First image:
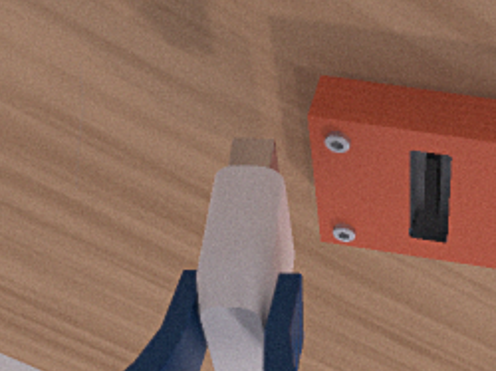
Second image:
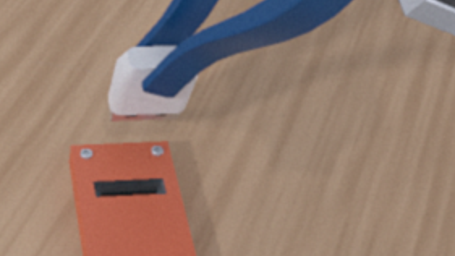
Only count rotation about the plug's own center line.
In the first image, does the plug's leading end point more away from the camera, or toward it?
Away

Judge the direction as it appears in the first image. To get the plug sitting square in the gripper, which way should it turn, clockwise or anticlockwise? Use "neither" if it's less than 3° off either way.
neither

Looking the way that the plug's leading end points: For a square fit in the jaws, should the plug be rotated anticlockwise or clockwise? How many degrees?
0°
